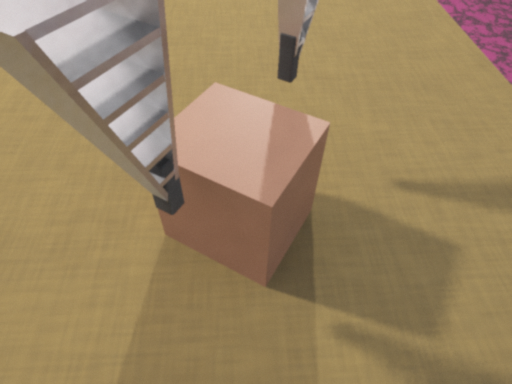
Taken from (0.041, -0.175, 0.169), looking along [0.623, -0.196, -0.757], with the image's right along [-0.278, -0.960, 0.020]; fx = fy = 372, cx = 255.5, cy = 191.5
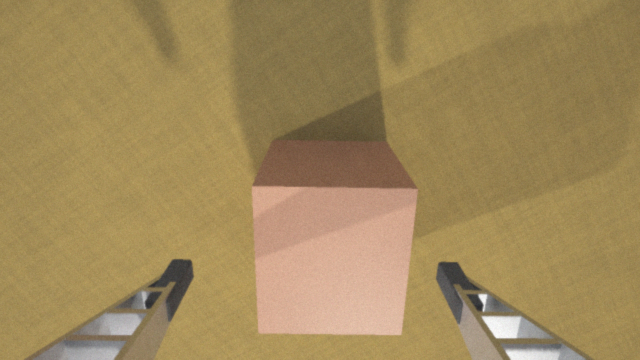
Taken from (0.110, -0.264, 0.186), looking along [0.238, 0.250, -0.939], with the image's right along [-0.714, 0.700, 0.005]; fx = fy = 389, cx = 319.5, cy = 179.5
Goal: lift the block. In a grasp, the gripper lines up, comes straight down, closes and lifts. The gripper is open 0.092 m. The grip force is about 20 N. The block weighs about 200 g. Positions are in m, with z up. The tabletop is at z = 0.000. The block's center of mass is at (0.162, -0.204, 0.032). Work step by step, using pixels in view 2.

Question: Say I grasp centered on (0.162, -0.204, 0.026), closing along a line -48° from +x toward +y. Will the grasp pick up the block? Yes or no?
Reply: Open fingertips: (228, 215) and (429, 227)
Their height above the table: 0.026 m
Way in: clear.
The fingers overlap it by 0.038 m from their tips.
Width at the pads: 0.056 m
Once gripped, the pads press on it head-on.
Weight: about 200 g
Center of mass: (329, 226), 0.002 m horizontally from the middle of where it's gripped
The pads can hold that.
Answer: Yes
